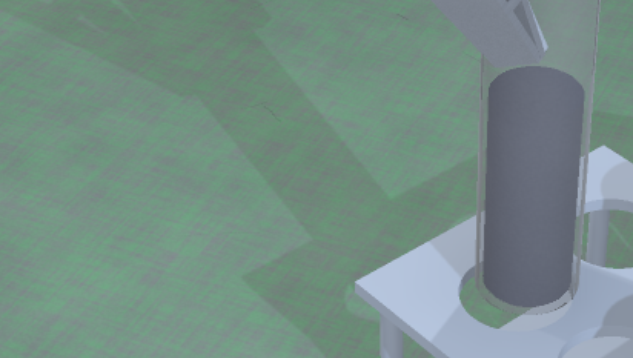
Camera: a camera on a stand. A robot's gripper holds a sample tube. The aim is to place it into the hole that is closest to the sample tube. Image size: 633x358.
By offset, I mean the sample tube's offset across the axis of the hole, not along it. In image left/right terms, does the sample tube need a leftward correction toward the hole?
Yes

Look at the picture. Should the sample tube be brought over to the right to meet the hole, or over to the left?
left

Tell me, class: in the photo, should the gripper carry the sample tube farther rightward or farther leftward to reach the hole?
It should carry it farther leftward.

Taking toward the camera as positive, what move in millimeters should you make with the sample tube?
3 mm

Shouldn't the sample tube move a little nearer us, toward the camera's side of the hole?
Yes

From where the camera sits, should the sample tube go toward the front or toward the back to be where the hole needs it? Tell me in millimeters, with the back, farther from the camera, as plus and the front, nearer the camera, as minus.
-3 mm
